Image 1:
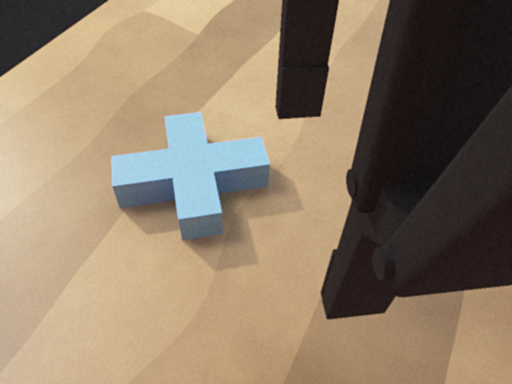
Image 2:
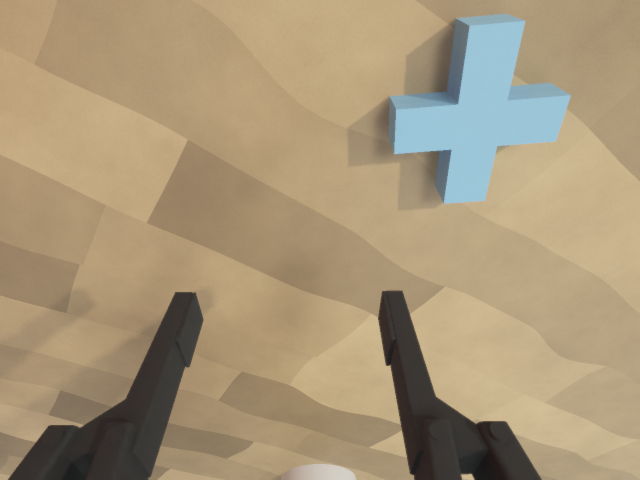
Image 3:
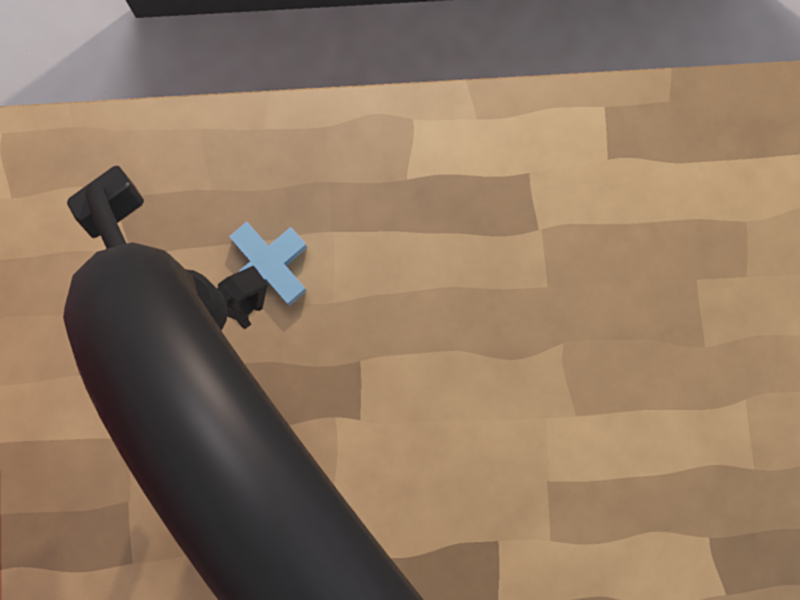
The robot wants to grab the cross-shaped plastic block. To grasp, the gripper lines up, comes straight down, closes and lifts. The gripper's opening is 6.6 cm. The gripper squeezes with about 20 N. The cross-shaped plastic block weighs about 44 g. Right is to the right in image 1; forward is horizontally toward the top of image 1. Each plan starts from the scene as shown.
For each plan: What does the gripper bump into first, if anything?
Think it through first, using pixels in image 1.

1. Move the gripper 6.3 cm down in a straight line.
Path of the gripper's tip: [320, 191] to [299, 290]
Height above the table: 8.5 cm to 2.1 cm
Nothing is in the way.
Answer: Nothing

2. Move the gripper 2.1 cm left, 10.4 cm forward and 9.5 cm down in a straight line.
Path of the gripper's tip: [320, 191] to [248, 159]
Height above the table: 8.5 cm to -1.0 cm
After 12.8 cm, a finger hits the table at [247, 208].
Answer: The table
